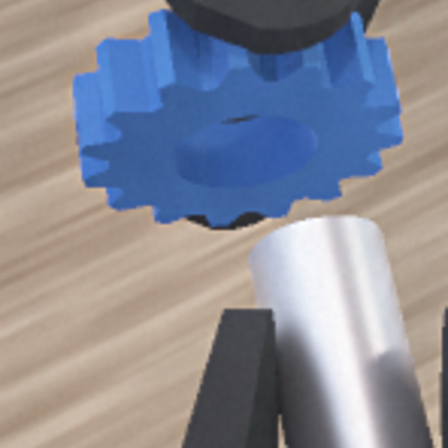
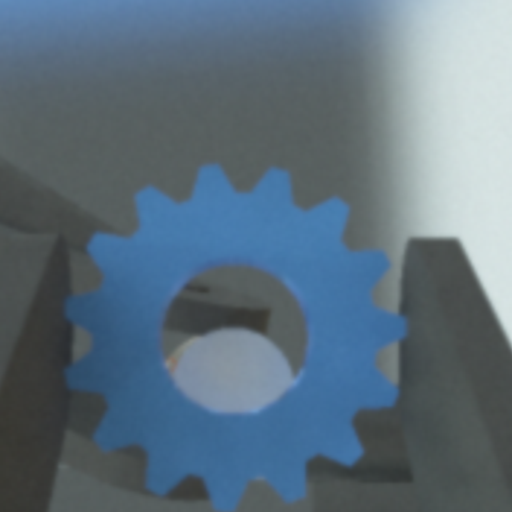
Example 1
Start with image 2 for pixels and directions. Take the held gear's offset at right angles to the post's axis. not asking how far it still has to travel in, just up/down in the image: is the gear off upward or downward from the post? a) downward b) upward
b
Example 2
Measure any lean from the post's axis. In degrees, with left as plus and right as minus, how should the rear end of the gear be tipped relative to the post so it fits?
-2°
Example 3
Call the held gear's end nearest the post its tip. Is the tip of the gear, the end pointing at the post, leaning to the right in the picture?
Yes
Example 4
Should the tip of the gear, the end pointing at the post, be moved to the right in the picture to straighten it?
No
